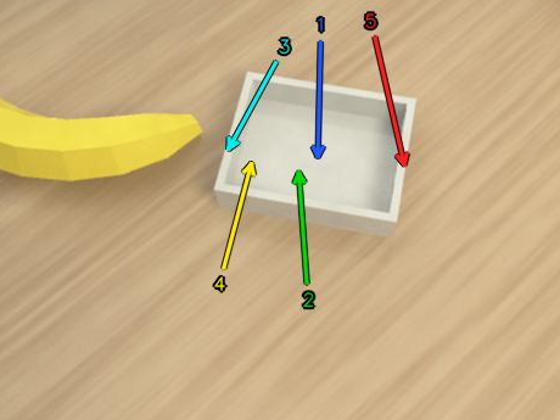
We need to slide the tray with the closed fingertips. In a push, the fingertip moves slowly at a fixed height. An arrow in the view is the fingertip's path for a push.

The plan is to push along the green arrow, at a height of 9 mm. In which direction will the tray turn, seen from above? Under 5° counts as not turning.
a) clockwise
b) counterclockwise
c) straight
a

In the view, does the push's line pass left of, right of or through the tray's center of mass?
Left of it

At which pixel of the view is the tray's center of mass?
[317, 156]

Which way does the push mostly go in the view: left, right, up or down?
up

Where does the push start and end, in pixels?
From [306, 283] to [298, 172]
